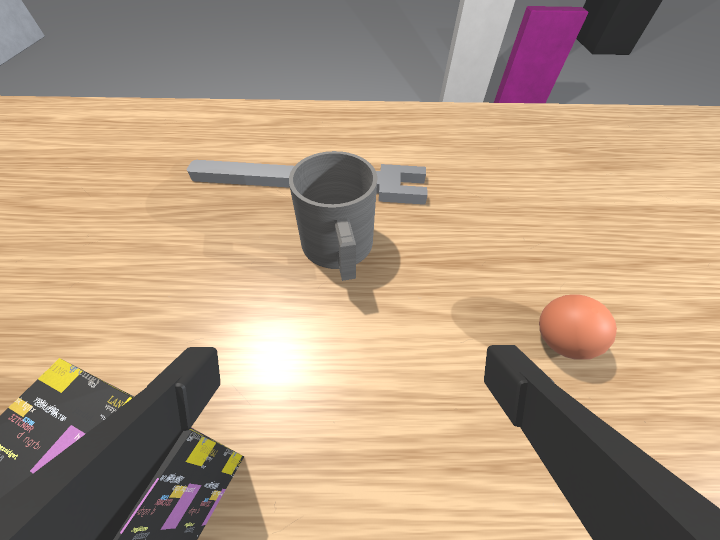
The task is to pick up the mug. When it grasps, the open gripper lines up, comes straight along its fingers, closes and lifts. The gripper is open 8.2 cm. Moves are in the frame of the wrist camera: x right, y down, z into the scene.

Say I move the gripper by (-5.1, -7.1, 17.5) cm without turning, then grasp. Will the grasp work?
No
